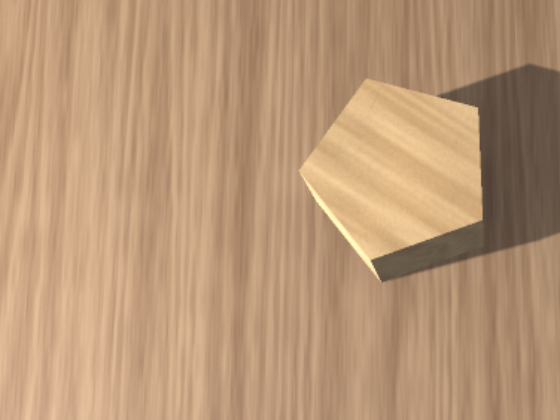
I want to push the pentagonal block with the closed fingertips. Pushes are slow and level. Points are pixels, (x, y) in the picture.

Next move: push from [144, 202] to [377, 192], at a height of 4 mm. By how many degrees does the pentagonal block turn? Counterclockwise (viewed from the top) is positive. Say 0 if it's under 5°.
0
